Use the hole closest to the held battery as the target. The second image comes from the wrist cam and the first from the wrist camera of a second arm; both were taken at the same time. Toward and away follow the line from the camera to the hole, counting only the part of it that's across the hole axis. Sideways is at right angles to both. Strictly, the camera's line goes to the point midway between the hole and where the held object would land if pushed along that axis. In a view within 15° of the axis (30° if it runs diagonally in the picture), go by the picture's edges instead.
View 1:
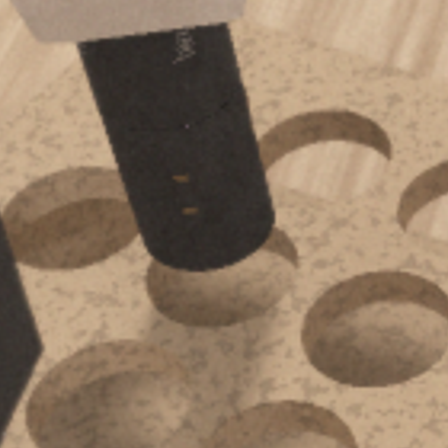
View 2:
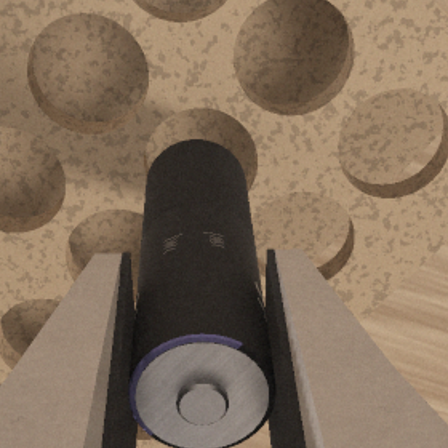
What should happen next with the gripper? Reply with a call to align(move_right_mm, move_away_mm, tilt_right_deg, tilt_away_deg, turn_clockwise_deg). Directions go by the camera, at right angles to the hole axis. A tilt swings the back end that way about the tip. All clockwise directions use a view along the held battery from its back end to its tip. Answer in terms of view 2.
align(0.8, -0.1, 0, 0, 0)
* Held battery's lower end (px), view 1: (209, 226)
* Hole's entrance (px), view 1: (222, 270)
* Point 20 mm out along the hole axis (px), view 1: (184, 142)
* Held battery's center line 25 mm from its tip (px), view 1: (158, 50)
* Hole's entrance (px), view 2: (201, 163)
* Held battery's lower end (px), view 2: (196, 186)
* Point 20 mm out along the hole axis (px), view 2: (203, 221)
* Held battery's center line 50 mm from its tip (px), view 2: (202, 398)
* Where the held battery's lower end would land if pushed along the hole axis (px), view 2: (195, 164)
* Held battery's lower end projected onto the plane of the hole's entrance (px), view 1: (224, 275)
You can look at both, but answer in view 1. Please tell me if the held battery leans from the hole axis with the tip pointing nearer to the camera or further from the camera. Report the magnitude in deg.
0°
